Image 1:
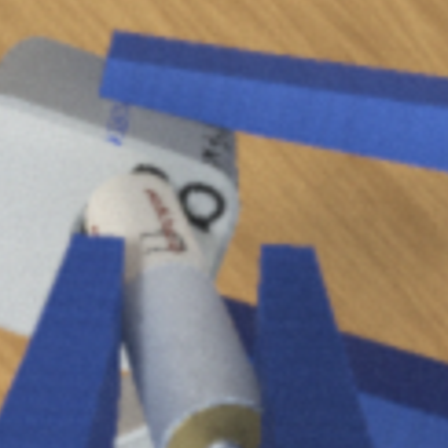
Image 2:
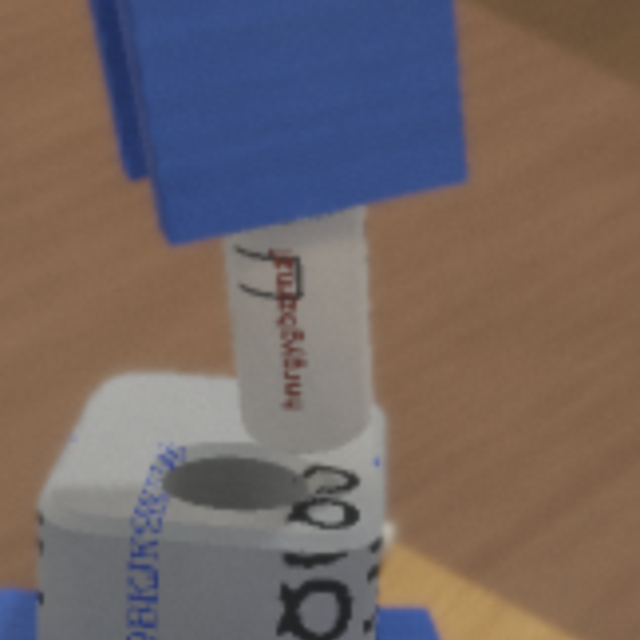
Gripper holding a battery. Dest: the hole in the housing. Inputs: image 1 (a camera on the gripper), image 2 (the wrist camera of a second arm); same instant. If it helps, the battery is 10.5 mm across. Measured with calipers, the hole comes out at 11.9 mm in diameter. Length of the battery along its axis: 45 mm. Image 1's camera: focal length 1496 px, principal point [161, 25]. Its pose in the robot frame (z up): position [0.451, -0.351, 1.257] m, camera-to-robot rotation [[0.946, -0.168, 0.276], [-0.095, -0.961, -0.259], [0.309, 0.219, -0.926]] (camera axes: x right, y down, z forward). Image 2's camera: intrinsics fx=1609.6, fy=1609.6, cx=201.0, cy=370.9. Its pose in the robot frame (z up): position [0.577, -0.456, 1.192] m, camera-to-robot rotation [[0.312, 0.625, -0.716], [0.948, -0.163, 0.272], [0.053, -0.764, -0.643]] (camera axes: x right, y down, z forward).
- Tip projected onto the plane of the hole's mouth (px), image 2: [303, 473]

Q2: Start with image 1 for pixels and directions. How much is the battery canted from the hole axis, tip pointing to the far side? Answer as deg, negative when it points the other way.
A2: -9

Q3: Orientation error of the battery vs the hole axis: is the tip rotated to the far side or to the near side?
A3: Near side
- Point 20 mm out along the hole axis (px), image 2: [247, 232]
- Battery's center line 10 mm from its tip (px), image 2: [299, 311]
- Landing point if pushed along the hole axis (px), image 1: [134, 200]
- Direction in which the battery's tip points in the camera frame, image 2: [0.10, 0.82, 0.57]
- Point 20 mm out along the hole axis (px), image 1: [117, 307]
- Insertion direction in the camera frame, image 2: [-0.04, 0.94, 0.34]
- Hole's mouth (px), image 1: [129, 246]

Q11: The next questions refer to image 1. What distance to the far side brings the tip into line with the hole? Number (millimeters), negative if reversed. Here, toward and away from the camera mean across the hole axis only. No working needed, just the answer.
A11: +5.5

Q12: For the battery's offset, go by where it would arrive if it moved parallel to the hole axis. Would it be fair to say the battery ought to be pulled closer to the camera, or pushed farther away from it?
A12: pushed
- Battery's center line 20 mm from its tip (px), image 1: [166, 305]
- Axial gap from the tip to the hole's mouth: 4.9 mm
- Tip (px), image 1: [131, 213]
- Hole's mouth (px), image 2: [235, 474]

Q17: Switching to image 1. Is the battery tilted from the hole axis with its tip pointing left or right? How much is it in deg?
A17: Left, 15°

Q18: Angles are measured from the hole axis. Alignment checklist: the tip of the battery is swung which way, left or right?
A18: left
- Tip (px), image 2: [307, 416]
